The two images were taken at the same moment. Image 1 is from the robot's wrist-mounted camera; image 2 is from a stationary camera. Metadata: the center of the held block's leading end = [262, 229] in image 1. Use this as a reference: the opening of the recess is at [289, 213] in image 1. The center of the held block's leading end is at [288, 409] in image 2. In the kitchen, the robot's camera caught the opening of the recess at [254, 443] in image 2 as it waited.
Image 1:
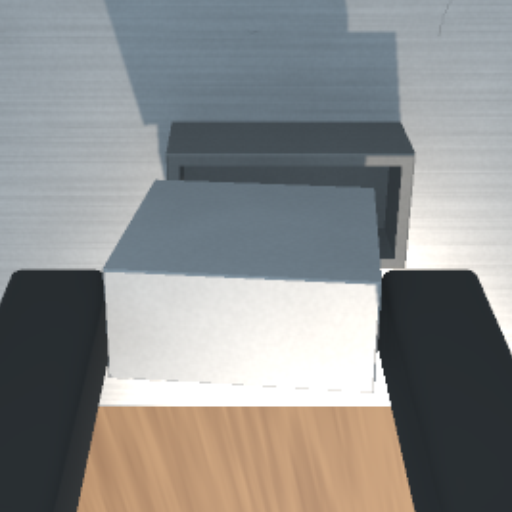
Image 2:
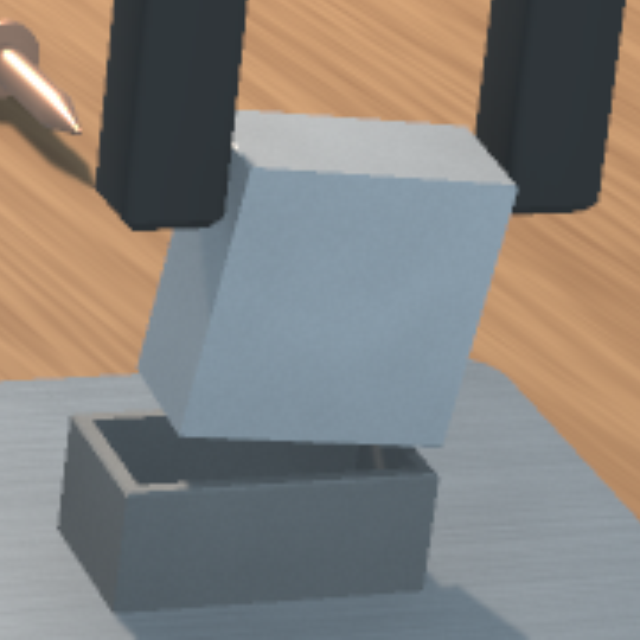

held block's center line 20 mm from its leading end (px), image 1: [251, 278]
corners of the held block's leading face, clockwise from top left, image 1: [155, 179], [374, 187], [368, 278], [158, 268]
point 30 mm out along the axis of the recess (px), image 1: [299, 302]
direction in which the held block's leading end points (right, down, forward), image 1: [0.11, -0.37, 0.92]
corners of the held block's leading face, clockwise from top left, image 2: [136, 370], [393, 382], [441, 449], [178, 438]
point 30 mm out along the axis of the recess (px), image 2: [282, 223]
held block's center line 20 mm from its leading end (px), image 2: [327, 269]
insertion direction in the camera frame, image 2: [-0.10, 0.95, 0.30]
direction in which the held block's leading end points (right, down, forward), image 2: [-0.22, 0.92, 0.33]
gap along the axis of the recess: 3.9 mm
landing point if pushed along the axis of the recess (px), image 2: [285, 437]
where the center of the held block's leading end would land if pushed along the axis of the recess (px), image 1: [262, 219]
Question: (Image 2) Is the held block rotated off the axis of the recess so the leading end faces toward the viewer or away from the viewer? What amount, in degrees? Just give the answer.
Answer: away, 1 deg
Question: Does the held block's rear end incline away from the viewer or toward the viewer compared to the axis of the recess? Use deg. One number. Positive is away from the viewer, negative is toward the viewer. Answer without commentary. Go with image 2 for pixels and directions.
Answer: -1
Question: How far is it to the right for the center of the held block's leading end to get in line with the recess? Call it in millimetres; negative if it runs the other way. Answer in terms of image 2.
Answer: -3.7
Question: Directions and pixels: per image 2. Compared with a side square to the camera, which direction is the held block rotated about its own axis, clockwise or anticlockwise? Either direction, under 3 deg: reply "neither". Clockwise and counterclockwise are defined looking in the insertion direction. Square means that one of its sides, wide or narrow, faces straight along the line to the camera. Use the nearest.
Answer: anticlockwise
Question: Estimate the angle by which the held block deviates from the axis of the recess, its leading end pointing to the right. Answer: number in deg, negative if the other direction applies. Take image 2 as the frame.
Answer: -7
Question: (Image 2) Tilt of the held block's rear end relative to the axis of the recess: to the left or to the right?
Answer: right
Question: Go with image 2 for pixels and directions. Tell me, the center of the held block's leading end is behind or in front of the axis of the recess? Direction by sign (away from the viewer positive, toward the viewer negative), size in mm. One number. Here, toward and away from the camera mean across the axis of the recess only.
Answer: +2.9
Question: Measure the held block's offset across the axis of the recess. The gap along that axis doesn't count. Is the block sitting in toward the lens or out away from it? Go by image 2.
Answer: out
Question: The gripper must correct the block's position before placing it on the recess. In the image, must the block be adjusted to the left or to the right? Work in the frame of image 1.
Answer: To the right
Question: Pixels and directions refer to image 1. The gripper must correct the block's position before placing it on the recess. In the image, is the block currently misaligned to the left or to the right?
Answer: To the left
